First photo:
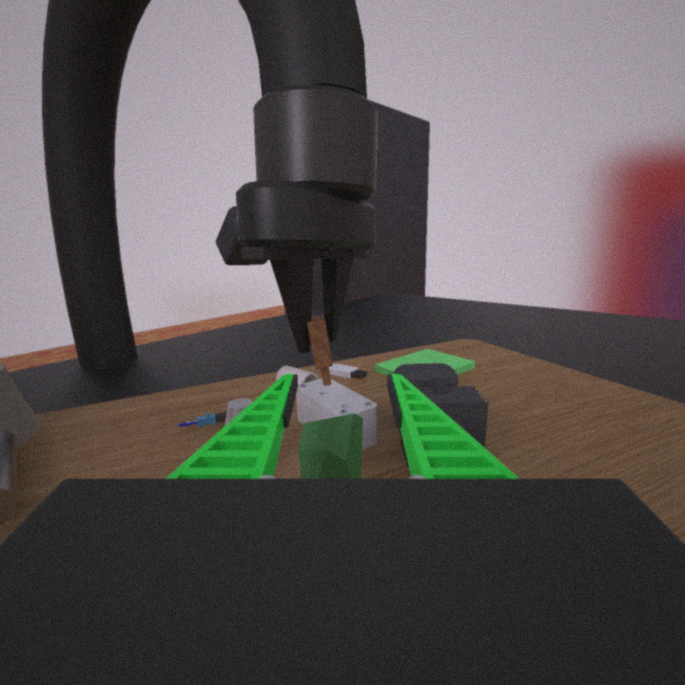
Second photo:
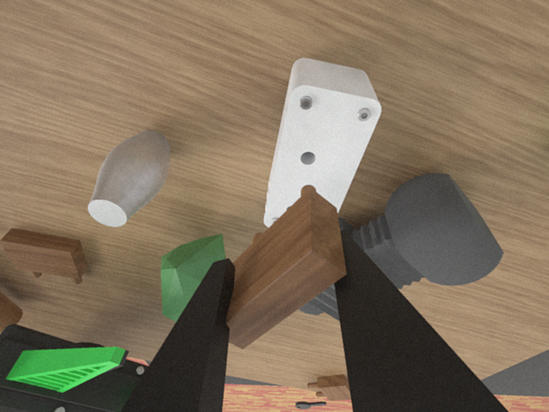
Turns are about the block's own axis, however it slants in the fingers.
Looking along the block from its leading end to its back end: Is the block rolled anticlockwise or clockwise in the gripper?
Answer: clockwise

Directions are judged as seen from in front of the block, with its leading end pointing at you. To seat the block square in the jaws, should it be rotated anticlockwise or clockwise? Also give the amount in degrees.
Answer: 30 degrees anticlockwise
